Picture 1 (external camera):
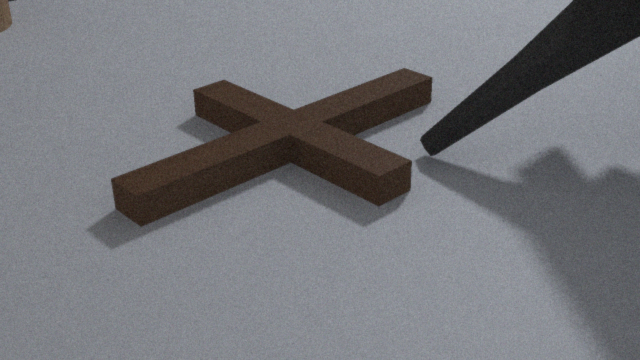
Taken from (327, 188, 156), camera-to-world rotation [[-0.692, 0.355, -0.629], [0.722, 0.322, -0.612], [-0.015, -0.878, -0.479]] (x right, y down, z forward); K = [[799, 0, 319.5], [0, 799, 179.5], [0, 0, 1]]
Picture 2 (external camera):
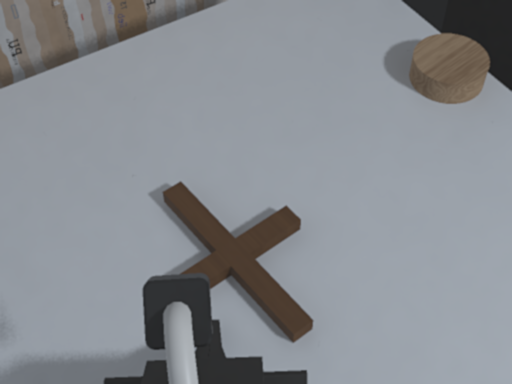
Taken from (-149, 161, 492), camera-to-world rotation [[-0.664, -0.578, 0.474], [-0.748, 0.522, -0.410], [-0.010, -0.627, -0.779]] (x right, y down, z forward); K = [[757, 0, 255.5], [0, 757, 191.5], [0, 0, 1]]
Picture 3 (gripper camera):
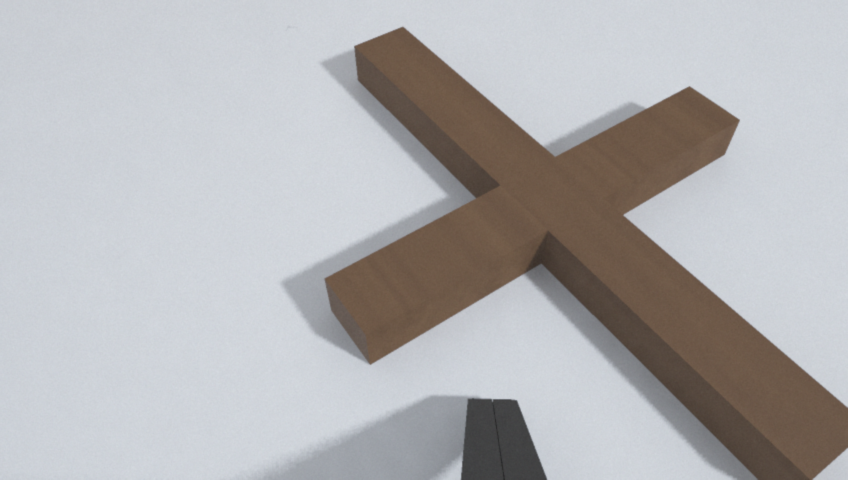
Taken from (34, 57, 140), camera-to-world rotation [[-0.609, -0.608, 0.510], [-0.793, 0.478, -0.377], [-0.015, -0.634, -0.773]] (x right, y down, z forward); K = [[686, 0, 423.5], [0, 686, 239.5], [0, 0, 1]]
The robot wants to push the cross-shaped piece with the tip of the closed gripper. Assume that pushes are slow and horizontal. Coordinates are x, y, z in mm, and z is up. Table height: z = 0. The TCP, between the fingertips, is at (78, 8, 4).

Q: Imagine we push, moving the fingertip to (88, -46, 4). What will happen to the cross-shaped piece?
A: It slides, and turns counterclockwise by about 15° (seen from above).

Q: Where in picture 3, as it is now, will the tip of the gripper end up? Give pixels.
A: (629, 253)

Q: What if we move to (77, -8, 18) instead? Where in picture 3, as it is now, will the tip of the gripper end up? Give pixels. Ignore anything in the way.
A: (559, 337)

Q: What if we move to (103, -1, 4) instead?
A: (450, 308)
